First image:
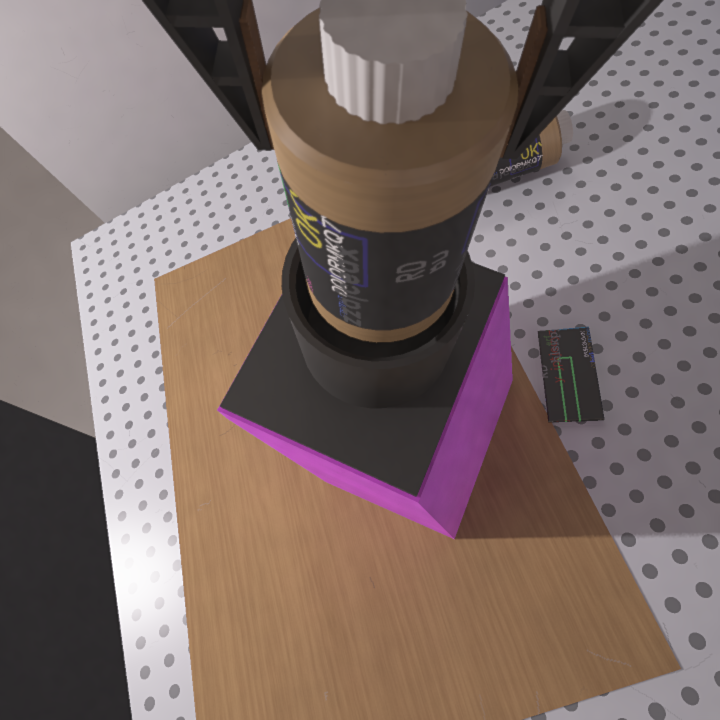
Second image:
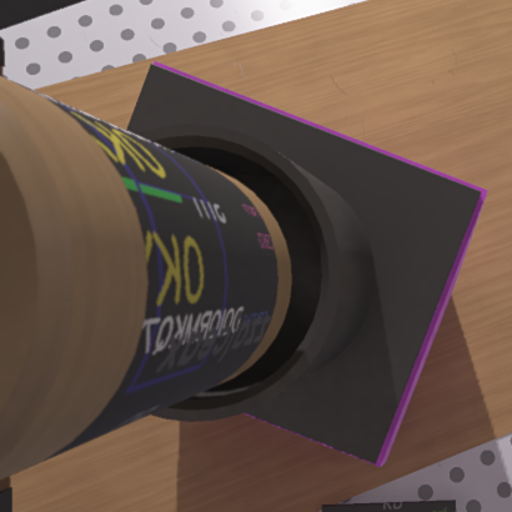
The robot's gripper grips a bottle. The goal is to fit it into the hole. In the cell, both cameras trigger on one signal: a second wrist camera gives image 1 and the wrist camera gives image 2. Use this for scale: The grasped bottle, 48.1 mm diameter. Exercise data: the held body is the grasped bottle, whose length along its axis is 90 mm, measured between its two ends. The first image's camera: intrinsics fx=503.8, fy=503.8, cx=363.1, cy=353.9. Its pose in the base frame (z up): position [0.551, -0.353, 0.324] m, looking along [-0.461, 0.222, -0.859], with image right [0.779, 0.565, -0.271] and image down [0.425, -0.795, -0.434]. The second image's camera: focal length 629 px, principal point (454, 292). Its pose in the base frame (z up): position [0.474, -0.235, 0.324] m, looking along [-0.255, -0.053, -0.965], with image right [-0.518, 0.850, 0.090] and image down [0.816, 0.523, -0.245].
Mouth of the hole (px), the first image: (377, 277)
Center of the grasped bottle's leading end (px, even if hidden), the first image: (380, 276)
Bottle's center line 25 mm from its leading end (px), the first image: (382, 233)
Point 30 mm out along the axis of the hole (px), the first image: (379, 225)
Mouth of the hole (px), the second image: (192, 273)
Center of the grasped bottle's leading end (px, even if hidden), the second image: (182, 277)
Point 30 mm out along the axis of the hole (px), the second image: (115, 272)
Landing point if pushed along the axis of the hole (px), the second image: (187, 277)
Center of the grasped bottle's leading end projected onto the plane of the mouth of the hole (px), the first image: (380, 280)
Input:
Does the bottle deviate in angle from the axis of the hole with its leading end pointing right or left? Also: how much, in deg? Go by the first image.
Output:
0°
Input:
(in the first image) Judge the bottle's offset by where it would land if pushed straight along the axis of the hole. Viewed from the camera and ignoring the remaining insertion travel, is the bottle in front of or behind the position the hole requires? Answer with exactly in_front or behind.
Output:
in_front
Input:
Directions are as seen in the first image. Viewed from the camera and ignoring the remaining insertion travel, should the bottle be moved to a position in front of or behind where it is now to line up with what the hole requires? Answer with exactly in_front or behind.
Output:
behind
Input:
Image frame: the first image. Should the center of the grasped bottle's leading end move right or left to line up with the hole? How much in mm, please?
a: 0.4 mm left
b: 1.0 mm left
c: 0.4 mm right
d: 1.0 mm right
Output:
b
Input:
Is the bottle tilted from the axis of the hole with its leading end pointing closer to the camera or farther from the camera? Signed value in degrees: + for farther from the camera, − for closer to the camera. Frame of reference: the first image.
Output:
0
